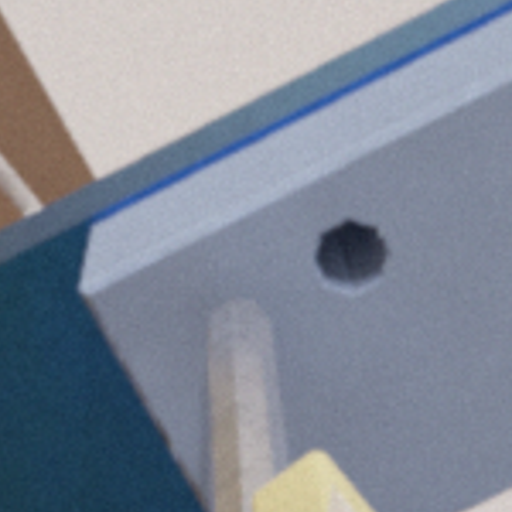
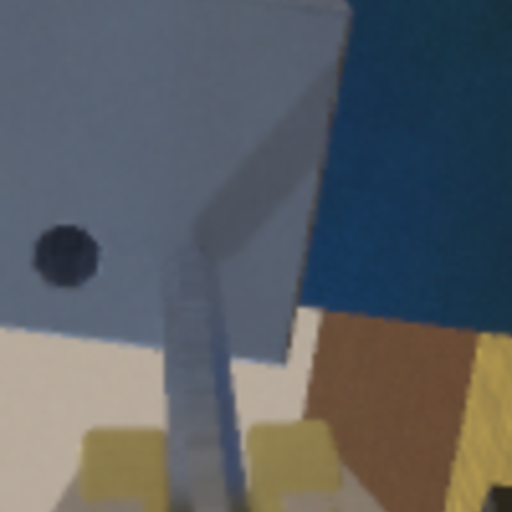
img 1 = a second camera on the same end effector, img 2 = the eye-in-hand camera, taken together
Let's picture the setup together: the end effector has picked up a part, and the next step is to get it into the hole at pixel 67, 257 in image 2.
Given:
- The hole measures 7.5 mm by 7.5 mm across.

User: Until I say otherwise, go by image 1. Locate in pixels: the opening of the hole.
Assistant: (351, 257)
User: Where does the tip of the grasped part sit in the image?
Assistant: (238, 328)
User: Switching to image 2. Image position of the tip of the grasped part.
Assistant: (189, 273)
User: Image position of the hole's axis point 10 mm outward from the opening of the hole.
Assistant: (64, 284)
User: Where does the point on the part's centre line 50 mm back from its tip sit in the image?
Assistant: (203, 447)
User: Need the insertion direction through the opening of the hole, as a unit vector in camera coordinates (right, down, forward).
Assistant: [-0.04, -0.32, 0.95]
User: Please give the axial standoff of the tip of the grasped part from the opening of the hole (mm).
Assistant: 2.3 mm
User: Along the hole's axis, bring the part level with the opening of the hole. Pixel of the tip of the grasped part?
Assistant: (188, 267)
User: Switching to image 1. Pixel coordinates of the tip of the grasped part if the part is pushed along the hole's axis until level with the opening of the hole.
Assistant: (238, 321)
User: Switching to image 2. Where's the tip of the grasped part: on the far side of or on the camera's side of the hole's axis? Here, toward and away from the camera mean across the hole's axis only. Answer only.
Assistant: Far side
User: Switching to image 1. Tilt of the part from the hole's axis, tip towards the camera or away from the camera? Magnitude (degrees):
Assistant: 0 degrees
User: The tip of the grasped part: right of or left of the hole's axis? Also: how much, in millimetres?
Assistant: Left, 13.3 mm
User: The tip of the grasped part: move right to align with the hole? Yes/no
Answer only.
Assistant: Yes
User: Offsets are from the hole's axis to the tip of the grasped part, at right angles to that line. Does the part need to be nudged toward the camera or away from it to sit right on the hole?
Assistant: Toward it
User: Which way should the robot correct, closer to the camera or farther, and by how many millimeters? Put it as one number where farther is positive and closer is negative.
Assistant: -4.9 mm
